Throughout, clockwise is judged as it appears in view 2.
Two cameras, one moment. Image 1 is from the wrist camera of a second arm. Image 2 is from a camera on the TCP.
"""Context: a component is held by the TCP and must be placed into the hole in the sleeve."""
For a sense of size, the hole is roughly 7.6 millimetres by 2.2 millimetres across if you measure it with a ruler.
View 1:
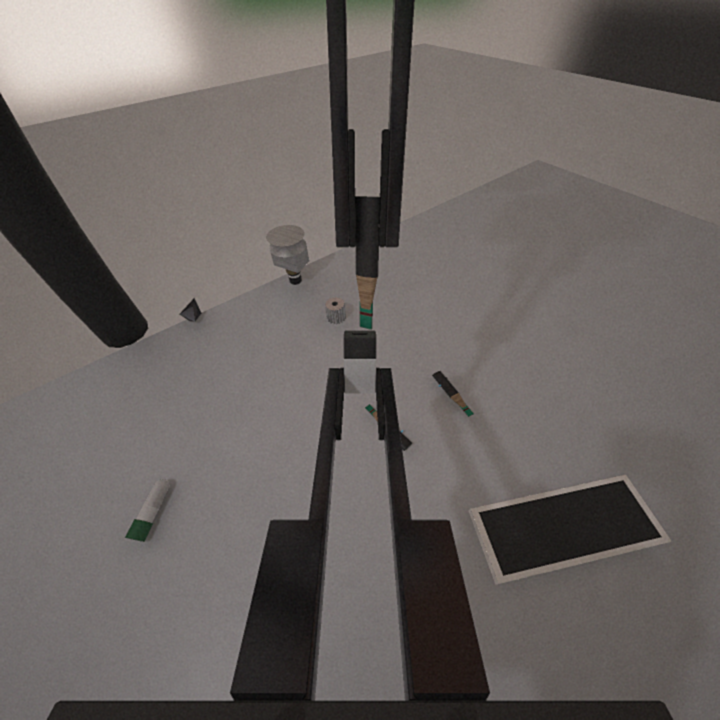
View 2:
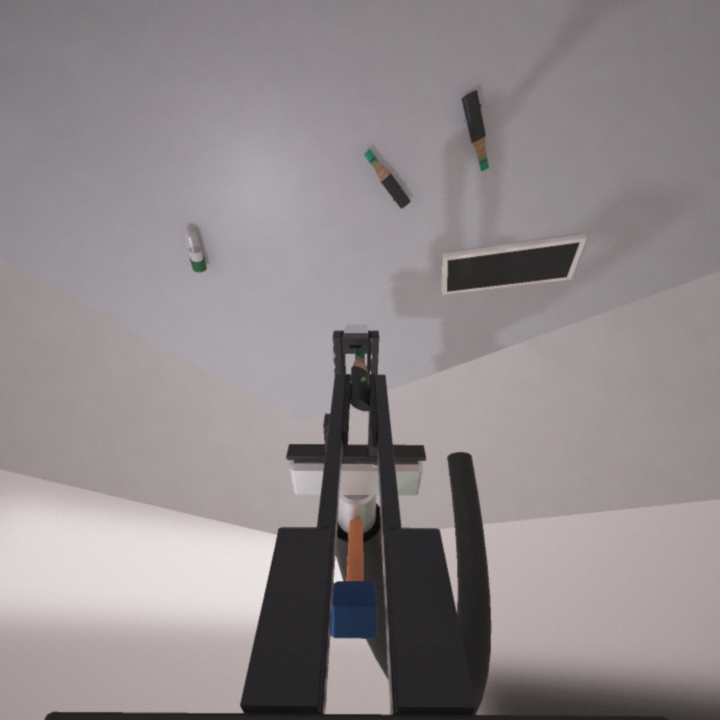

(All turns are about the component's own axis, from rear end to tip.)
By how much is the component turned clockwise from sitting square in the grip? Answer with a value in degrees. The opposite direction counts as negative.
+31
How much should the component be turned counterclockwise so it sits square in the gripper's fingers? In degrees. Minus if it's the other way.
+31
